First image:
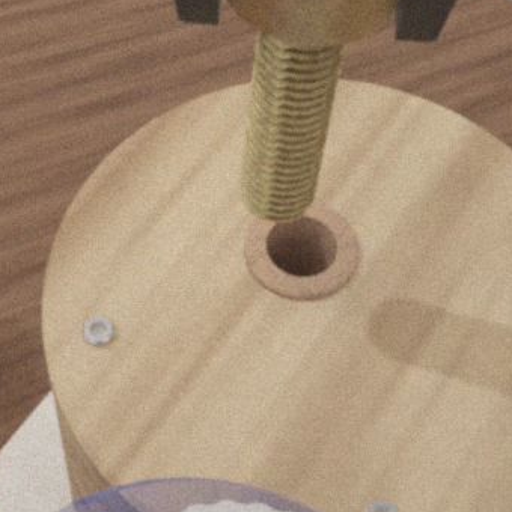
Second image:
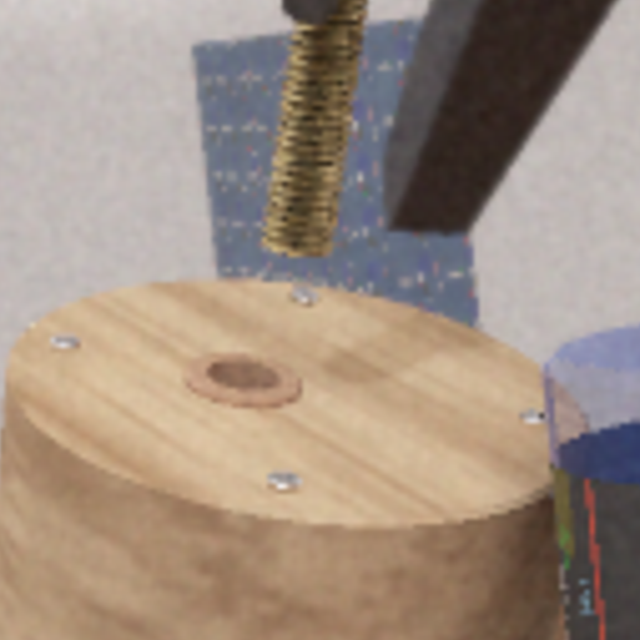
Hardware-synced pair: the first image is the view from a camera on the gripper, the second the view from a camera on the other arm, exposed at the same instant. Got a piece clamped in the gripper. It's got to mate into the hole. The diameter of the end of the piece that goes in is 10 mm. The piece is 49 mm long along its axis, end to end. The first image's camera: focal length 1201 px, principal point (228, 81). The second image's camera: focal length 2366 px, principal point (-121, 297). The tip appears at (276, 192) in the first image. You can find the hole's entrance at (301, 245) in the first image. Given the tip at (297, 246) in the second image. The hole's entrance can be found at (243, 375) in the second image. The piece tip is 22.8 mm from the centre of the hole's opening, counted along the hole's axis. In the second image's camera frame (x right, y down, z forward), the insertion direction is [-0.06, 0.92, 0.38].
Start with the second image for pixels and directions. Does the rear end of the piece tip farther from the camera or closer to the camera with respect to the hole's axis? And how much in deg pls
farther, 2°
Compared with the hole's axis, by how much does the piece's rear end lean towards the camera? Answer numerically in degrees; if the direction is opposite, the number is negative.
-2
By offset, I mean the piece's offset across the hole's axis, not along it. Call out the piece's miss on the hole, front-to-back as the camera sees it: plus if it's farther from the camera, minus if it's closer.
-7 mm
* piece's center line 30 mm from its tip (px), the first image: (301, 39)
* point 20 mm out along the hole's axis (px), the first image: (313, 166)
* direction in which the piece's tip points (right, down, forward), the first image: [-0.06, 0.64, 0.77]
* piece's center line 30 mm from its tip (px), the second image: (327, 32)
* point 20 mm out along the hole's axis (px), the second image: (260, 244)
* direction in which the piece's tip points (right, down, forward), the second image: [-0.07, 0.93, 0.36]
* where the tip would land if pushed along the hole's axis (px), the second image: (277, 398)
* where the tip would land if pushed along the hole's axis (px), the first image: (267, 282)
